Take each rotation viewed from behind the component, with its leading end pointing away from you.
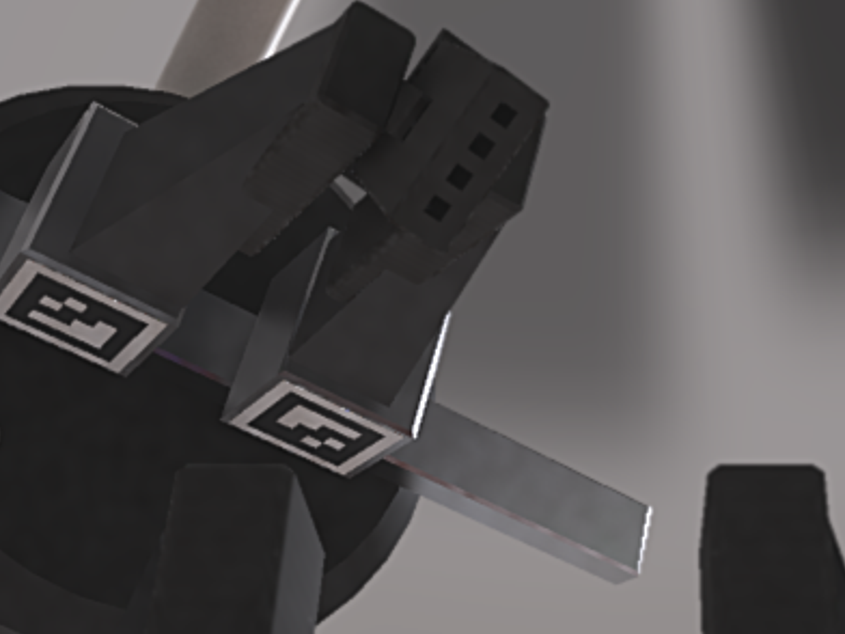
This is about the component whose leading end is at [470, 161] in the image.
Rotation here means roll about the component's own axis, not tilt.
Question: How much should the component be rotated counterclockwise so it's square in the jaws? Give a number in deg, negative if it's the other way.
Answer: -5
